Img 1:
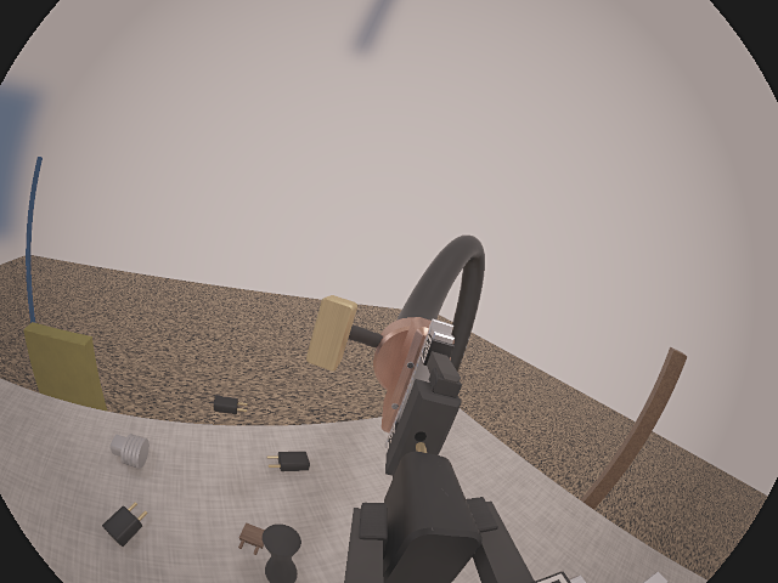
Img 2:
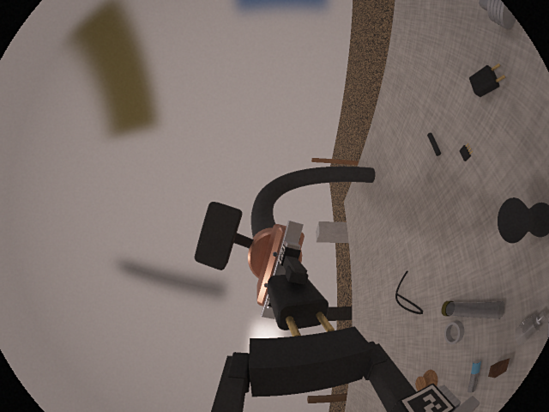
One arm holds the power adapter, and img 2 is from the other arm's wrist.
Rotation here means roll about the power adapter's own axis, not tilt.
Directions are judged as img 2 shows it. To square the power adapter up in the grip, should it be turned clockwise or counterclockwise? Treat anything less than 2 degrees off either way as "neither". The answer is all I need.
clockwise
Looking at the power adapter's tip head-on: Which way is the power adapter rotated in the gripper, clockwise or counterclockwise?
counterclockwise
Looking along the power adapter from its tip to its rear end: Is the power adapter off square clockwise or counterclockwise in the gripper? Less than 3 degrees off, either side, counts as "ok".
counterclockwise
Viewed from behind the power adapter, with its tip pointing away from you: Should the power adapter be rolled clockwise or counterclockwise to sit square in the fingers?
counterclockwise
